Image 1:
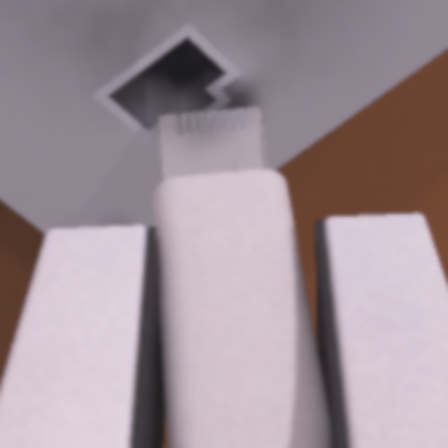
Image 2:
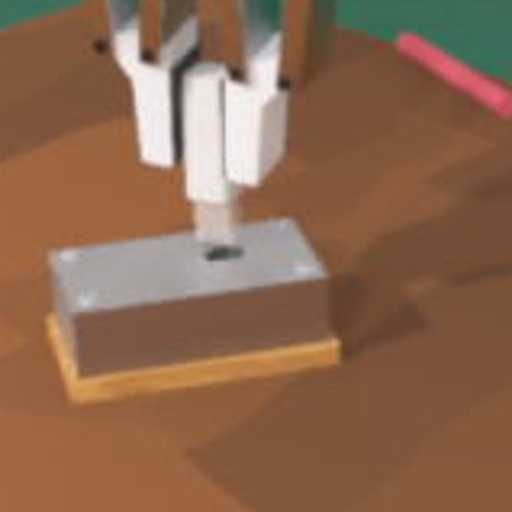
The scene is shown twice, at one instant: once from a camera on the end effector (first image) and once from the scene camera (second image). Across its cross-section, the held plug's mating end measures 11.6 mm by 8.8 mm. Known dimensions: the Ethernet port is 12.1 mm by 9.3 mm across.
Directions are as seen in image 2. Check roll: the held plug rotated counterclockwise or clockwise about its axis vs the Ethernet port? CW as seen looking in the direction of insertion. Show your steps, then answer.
Across its leading end, its midline runs from (201, 235) to (236, 241)
Matched to the Ethernet port, that would run from (199, 241) to (237, 235)
So it's rolled about 38° clockwise
=> clockwise
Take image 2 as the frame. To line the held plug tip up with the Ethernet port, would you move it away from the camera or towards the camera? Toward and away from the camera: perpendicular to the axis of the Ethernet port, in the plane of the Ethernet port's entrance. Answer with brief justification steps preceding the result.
Image 2: leading end at (218, 238), Ethernet port at (224, 255)
Image 1: leading end at (210, 132), Ethernet port at (167, 84)
Let g be the gap along the axis, d the offset away from image 2's camera, and s the offset to the right in image 2
s ≈ -1.5 mm
In image 2 it looks 5.1 mm out along the axis: 0.9 g + 0.44 d = 5.1
In image 1 it looks 6.0 mm out along the axis: 0.6 g + 0.72 d + 0.34 s = 6.0
Solving: g = 2.1 mm, d = 7.3 mm
=> towards
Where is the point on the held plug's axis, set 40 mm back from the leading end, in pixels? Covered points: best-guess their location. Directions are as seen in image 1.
(243, 408)
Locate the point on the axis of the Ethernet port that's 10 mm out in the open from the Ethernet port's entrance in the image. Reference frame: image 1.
(172, 139)
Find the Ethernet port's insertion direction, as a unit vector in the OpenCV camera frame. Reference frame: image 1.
[-0.12, -0.48, 0.87]
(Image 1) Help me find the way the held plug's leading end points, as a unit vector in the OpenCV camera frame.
[-0.12, -0.48, 0.87]
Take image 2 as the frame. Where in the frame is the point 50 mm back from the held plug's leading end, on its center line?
(210, 83)
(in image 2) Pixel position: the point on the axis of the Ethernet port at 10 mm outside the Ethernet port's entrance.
(223, 224)
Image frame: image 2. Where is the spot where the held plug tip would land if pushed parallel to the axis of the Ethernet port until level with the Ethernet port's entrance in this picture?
(219, 244)
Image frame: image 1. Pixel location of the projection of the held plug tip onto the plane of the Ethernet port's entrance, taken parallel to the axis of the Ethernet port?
(209, 120)
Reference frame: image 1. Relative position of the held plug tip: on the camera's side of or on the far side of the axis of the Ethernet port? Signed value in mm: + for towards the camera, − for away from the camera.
-6.0
